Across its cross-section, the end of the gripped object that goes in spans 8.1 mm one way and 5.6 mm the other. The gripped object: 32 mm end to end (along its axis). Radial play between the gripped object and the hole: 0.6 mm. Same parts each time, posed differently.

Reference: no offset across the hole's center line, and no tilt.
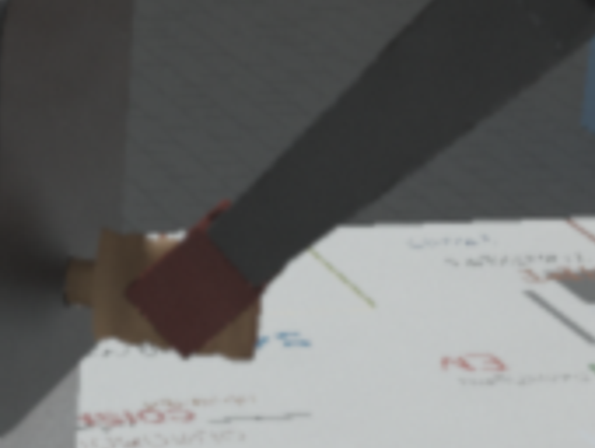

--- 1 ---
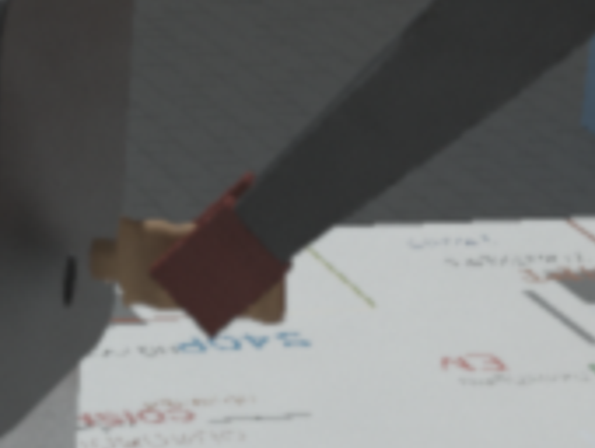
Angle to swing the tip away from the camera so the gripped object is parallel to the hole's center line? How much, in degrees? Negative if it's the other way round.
3
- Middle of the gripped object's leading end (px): (93, 258)
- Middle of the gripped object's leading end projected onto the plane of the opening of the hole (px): (75, 255)

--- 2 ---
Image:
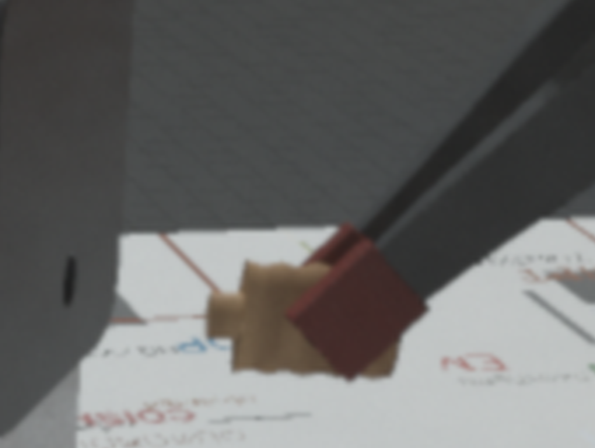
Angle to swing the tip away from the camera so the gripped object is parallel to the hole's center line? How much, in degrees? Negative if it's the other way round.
26
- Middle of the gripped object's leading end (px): (208, 315)
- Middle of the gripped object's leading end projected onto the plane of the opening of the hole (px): (62, 293)

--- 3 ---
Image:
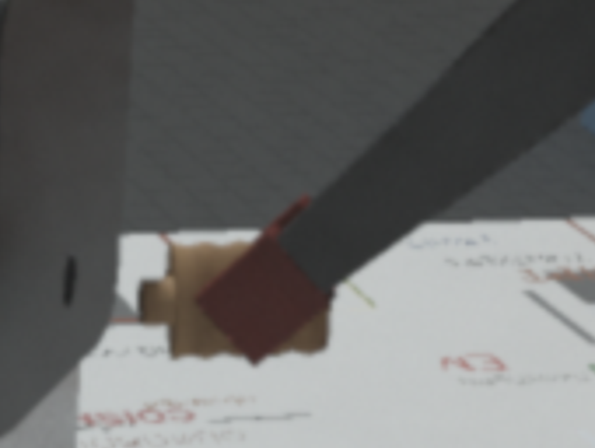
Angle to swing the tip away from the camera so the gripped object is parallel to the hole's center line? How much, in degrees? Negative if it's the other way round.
31
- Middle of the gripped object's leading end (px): (141, 302)
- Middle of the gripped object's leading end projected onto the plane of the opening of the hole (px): (69, 291)

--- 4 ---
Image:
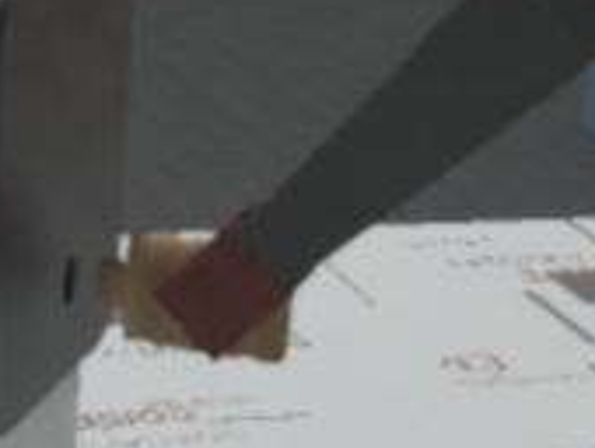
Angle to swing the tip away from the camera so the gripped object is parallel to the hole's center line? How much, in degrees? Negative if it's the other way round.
-1
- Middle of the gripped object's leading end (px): (100, 280)
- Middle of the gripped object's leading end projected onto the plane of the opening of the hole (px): (68, 275)
